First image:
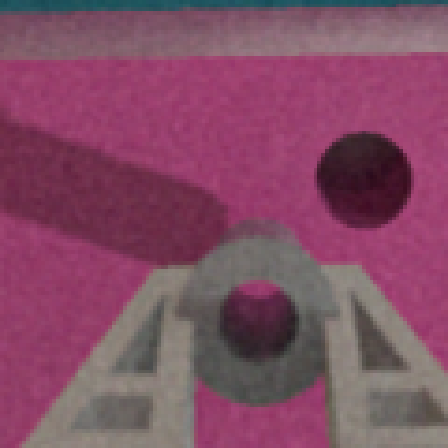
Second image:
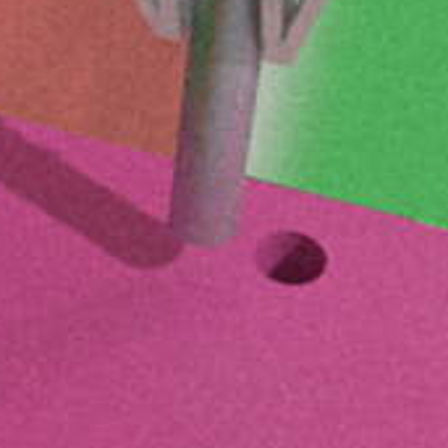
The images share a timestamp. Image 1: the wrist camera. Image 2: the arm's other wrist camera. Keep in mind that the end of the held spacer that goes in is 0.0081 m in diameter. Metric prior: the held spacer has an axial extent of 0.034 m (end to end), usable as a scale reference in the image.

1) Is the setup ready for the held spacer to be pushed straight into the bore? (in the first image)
No. Swing the held spacer's tail end 8 degrees toward the bottom of the picture, pivoting on its leading end. Move the held spacer 0.97 cm to the right and 0.59 cm toward the top of the picture. Then push it straight in.
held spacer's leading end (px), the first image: (258, 264)
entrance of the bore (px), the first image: (364, 180)
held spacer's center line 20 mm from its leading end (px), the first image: (258, 294)
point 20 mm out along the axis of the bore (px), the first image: (381, 232)
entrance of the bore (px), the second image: (289, 257)
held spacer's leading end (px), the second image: (202, 225)
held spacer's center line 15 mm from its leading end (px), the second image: (217, 114)
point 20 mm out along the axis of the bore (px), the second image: (309, 130)
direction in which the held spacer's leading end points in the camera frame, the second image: [-0.11, 0.89, 0.43]
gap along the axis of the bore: 0.72 cm
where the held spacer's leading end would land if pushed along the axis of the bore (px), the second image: (198, 269)
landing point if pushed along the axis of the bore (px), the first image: (258, 244)

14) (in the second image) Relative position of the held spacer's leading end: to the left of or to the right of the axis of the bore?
left

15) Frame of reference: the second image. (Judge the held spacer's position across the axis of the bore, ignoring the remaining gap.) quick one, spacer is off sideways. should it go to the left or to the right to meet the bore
to the right
